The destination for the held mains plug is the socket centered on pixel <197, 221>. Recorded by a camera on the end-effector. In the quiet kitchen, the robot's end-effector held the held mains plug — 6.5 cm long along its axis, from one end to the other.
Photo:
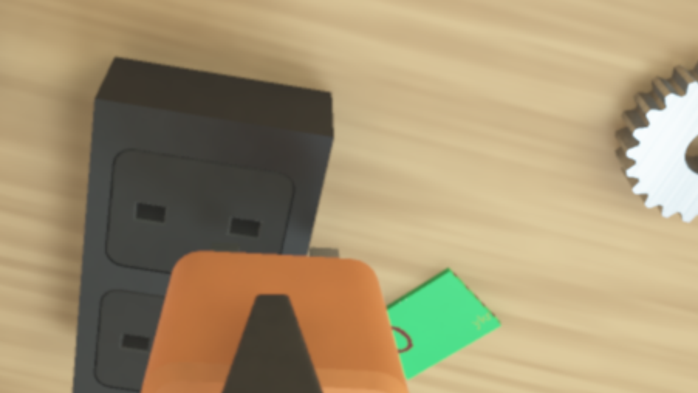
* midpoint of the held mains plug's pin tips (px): [274, 252]
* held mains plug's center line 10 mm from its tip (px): [274, 271]
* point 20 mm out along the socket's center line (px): [187, 275]
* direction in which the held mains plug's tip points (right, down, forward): [0.00, -0.25, 0.97]
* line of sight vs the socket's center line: 35 degrees
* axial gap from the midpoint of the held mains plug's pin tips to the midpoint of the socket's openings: 7 mm
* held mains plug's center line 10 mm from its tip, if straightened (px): [272, 280]
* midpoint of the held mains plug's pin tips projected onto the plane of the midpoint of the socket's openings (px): [275, 234]
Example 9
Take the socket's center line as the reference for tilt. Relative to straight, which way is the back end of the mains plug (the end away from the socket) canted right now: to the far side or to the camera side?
Camera side
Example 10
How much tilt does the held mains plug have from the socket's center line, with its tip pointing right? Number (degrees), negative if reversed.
0
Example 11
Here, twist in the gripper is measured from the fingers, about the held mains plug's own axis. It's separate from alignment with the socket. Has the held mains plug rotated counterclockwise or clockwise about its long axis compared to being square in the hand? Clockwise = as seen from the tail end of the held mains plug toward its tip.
clockwise
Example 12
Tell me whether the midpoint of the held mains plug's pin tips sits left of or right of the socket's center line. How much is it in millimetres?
18 mm right
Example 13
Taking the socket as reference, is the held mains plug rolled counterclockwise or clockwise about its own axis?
counterclockwise
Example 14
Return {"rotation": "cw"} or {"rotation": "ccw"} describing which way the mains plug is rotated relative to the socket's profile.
{"rotation": "ccw"}
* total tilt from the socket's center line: 14 degrees
